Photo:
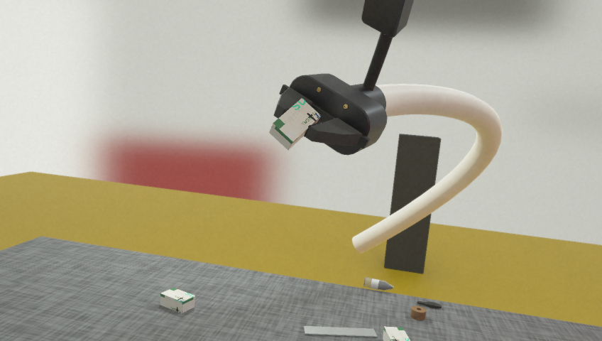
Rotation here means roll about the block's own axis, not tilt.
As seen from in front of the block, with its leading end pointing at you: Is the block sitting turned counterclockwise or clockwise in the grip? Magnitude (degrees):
Clockwise, 15.3 deg
